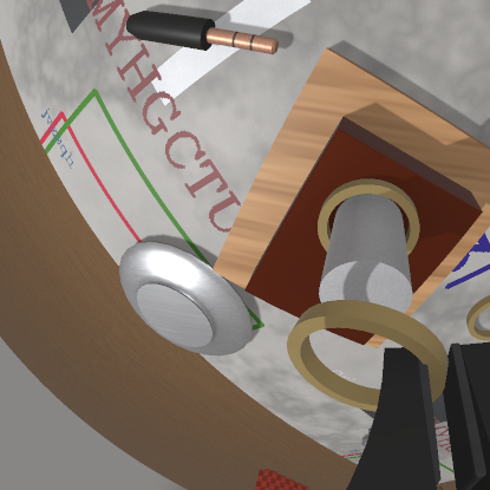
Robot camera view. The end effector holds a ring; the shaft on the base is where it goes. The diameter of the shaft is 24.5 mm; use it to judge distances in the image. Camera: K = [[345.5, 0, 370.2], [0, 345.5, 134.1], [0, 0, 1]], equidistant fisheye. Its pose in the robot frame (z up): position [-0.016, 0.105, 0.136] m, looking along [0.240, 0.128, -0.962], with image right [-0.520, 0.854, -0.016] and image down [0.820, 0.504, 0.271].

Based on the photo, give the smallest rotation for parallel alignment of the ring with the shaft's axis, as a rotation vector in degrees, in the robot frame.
[-13, -8, 0]
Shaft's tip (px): [365, 296]
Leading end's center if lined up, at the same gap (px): [363, 349]
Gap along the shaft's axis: 18.2 mm
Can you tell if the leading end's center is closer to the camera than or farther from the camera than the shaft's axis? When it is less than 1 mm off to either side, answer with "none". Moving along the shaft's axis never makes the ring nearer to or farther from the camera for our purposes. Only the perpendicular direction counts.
Farther
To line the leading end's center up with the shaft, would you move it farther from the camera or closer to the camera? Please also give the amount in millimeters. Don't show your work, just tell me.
Closer, 2.0 mm
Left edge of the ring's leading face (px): [297, 335]
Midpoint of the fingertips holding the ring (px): [433, 362]
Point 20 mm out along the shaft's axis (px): [363, 355]
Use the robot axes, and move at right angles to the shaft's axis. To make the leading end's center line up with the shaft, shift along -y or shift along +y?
-y
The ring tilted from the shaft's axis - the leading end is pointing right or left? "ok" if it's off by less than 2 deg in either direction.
Right
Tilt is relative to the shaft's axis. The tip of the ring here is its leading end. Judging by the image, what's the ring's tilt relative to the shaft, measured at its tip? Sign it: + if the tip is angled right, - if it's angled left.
15°
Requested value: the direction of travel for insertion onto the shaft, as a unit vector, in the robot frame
[0.00, 0.00, -1.00]
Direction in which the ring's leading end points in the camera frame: [0.27, -0.26, 0.93]
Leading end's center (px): [369, 355]
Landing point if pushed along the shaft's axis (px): [370, 302]
